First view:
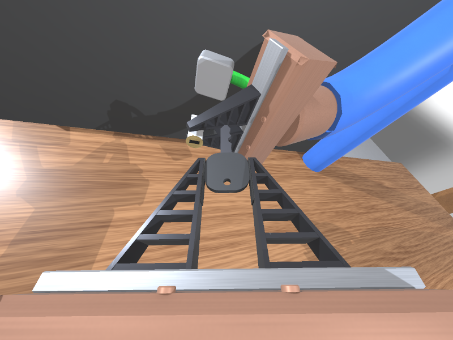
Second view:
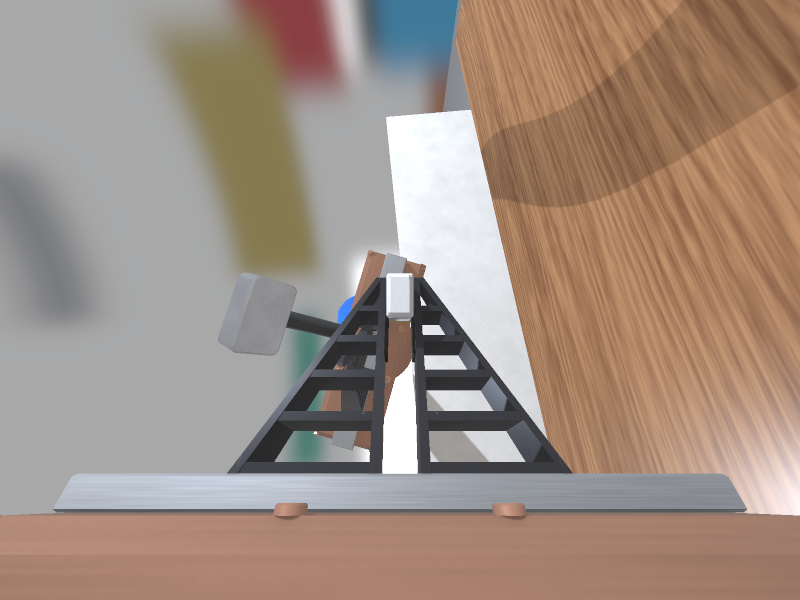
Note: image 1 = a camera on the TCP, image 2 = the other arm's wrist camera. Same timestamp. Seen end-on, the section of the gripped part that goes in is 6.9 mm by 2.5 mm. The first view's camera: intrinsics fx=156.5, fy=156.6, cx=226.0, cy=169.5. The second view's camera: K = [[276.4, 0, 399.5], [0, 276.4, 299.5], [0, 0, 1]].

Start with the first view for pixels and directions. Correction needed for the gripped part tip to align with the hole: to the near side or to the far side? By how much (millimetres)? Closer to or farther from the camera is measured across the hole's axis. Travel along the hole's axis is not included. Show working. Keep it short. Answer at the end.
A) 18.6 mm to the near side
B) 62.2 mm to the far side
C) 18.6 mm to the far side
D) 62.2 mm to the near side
Tip at (225, 126), hole at (194, 142)
Gap along the axis ≈ 1.6 mm
Pushed straight in, it lands at (225, 125)
Its miss has a component of 20.1 px to the near side
Scale that way ≈ 1.08 px/mm
Offset = 20.1 / 1.08 = 18.6 mm
Final answer: C

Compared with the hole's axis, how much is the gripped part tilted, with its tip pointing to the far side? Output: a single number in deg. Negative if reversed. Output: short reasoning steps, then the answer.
If it were straight, the gripped part would be seen about 39° from end-on
It's seen about 42° from end-on
Its back end leans 42 - 39 = 3° to the far side, so its tip points to the near side
Final answer: -3

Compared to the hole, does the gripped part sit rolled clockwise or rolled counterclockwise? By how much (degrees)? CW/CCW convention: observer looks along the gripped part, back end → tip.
16 deg counterclockwise

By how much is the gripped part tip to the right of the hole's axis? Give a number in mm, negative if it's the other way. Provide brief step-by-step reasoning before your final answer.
Tip at (225, 126), hole at (194, 142)
Gap along the axis ≈ 1.6 mm
Pushed straight in, it lands at (225, 125)
Its miss has a component of 29.8 px right
Scale that way ≈ 1.42 px/mm
Offset = 29.8 / 1.42 = 21.0 mm
Final answer: 21.0
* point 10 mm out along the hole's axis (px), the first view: (192, 151)
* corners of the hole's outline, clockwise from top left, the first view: (189, 139), (199, 141), (199, 144), (189, 142)
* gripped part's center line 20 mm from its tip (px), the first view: (226, 150)
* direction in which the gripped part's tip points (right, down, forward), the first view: [-0.02, -0.85, 0.53]
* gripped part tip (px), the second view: (340, 358)
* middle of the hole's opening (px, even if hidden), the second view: (399, 305)
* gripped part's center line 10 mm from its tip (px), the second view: (347, 356)
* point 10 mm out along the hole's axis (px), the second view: (399, 307)
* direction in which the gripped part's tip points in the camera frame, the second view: [-0.06, -0.14, -0.99]
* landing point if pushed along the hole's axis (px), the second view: (339, 359)

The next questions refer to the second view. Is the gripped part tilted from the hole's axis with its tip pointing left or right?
left
